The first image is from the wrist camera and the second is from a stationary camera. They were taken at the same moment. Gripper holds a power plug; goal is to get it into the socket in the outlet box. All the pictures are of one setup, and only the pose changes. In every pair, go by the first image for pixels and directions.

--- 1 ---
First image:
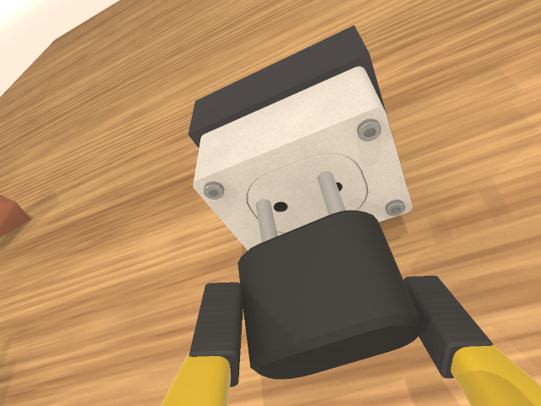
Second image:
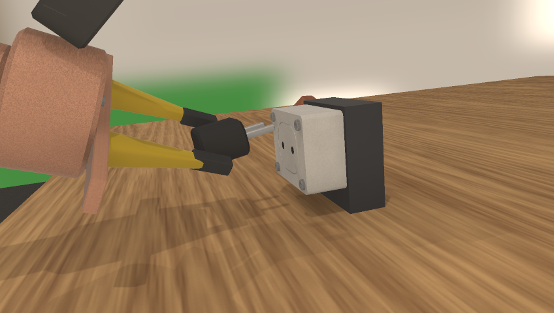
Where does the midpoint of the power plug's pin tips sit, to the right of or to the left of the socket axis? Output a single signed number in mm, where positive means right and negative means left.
-4
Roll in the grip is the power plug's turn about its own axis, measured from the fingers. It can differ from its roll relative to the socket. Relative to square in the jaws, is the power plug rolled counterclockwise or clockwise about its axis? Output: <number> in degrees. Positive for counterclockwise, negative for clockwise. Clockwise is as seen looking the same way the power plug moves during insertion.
26
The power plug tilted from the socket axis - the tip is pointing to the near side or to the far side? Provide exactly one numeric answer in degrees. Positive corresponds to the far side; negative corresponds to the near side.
-7
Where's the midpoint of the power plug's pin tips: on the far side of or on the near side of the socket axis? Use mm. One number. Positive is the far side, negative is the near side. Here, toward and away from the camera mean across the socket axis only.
-15
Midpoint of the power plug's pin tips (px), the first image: [293, 189]
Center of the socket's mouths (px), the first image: [307, 197]
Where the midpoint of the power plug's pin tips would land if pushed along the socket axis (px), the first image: [290, 164]
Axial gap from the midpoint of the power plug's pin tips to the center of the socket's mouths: 11 mm

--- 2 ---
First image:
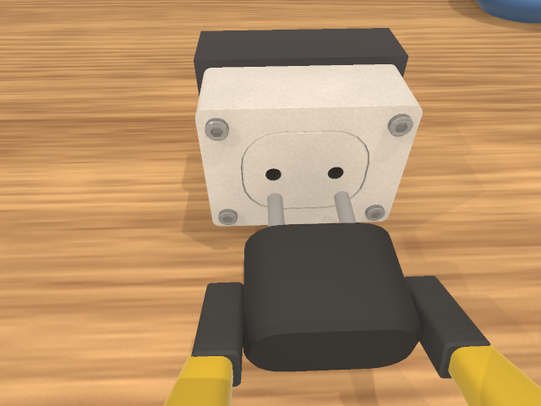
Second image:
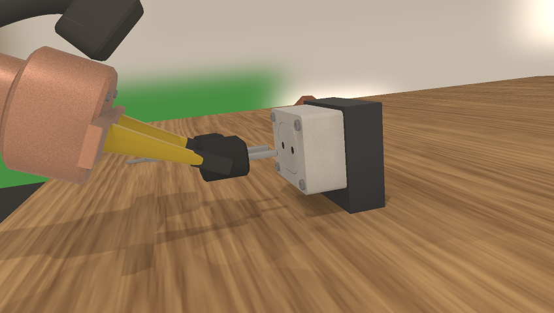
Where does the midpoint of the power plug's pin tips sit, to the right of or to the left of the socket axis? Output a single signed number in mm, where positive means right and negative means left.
0
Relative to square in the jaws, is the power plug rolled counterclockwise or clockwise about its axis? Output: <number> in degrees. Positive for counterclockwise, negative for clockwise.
0
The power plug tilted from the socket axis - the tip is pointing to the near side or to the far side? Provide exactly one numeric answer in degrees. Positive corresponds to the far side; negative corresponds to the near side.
0
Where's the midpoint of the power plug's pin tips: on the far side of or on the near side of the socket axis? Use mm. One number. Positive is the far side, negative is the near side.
0
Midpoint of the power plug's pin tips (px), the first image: [308, 196]
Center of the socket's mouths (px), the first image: [304, 173]
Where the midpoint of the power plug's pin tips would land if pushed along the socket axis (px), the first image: [304, 173]
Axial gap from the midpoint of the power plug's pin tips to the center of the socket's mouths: 10 mm

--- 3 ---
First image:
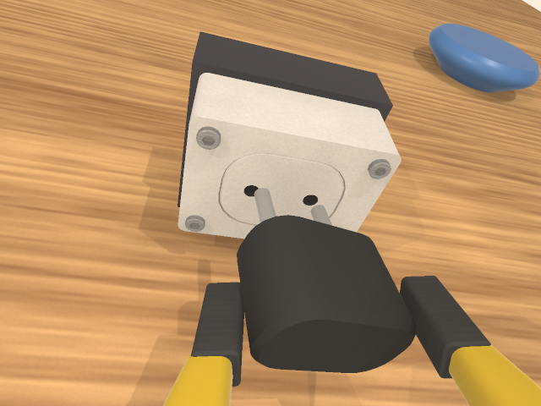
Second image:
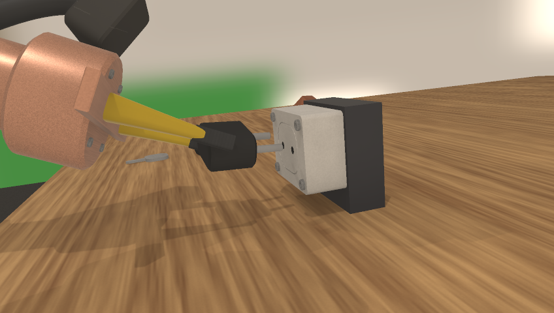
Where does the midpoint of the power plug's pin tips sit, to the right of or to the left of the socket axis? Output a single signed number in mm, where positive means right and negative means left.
3
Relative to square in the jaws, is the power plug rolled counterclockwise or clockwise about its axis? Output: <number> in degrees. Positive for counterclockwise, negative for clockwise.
-29
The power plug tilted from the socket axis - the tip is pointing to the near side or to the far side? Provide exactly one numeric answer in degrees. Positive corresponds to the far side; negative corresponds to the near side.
2
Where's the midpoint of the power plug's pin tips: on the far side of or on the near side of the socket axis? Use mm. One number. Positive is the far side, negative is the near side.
-5
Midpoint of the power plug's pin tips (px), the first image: [290, 201]
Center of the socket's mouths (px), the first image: [281, 195]
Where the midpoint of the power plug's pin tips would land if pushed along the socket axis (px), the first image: [288, 183]
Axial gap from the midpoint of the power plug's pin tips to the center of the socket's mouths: 7 mm
